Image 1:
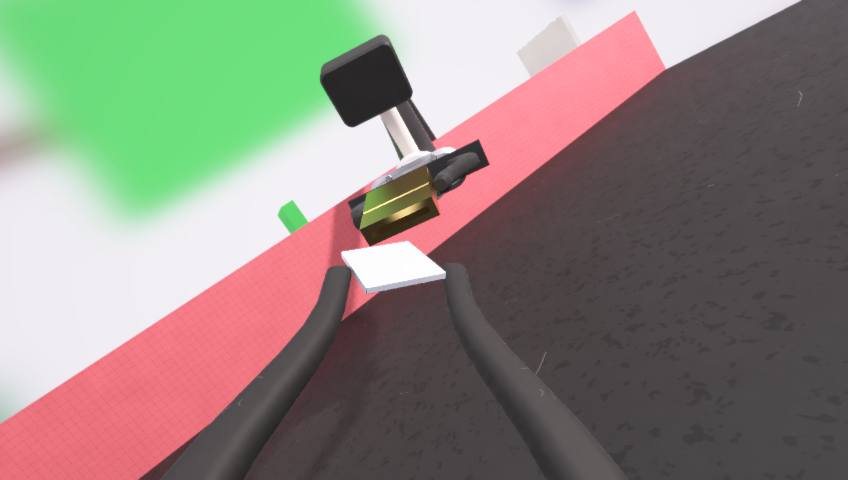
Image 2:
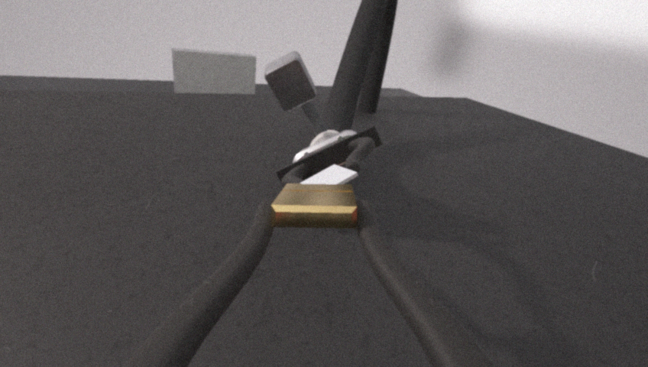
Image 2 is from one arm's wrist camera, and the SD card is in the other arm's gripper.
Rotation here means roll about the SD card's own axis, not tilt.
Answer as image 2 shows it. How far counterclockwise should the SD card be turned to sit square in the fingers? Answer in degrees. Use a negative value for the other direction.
2
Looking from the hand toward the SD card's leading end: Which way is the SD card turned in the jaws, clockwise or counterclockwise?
Counterclockwise
